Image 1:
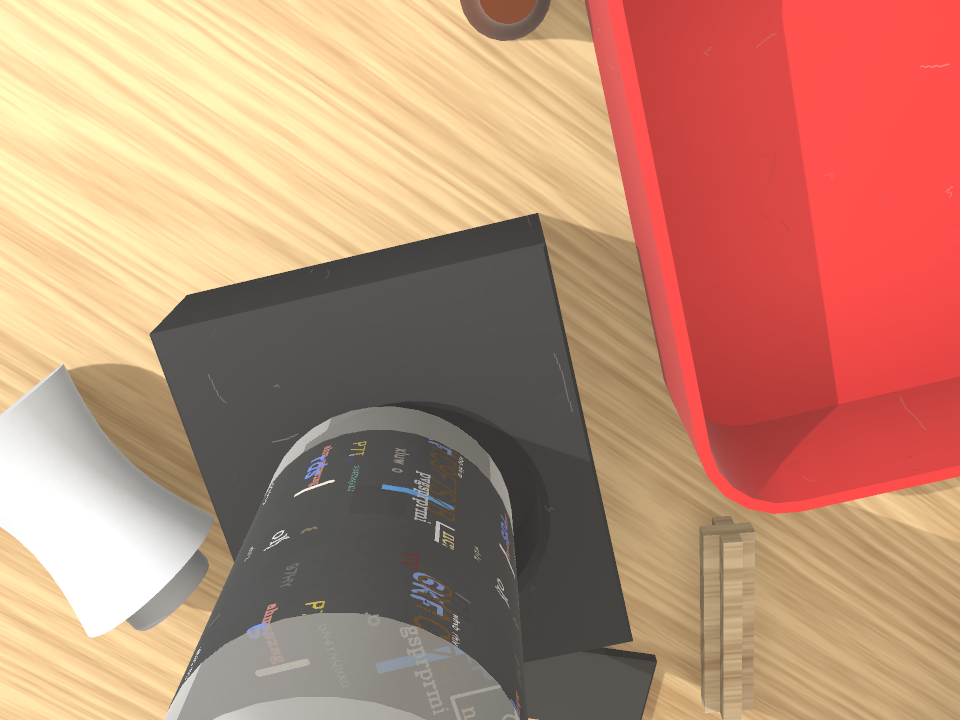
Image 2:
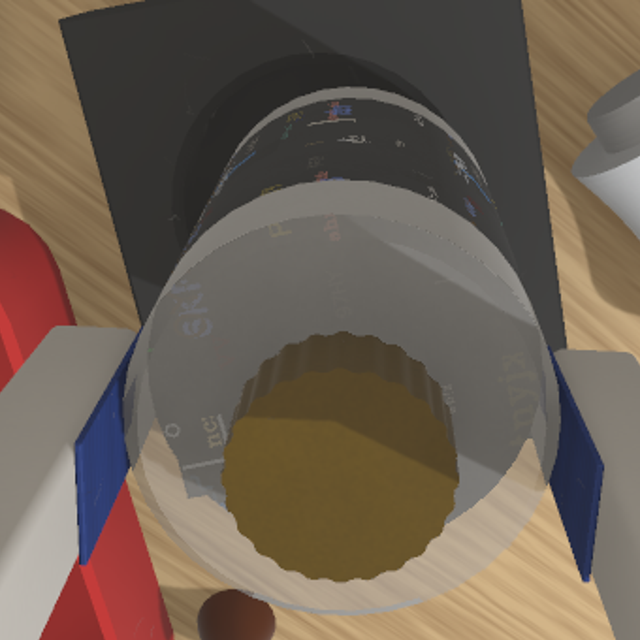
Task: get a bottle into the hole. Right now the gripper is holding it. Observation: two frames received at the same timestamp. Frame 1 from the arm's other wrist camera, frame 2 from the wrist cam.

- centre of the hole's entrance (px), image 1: (419, 522)
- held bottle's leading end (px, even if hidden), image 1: (389, 516)
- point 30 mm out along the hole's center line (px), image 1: (410, 600)
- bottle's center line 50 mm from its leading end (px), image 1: (366, 652)
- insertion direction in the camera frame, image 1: [0.00, -0.35, 0.94]
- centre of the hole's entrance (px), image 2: (323, 209)
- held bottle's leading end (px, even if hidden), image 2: (354, 227)
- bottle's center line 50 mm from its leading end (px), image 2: (350, 308)
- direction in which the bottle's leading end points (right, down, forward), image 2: [-0.03, -0.42, 0.91]
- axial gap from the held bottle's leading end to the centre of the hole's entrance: 2.2 mm
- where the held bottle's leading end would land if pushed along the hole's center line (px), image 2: (354, 224)
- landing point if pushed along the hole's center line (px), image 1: (390, 511)
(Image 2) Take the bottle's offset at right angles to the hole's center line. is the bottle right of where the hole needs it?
yes
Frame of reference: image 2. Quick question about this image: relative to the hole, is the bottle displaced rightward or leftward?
It's displaced rightward.
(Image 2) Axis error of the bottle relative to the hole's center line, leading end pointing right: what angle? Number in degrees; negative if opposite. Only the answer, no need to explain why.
0
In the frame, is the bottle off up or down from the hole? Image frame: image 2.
down
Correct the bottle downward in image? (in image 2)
No
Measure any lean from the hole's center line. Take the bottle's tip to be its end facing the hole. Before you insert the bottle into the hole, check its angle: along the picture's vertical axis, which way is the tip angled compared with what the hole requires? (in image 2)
Up
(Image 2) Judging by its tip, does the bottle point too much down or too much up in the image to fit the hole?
up
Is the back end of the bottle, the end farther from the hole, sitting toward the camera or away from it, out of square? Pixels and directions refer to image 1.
Toward the camera
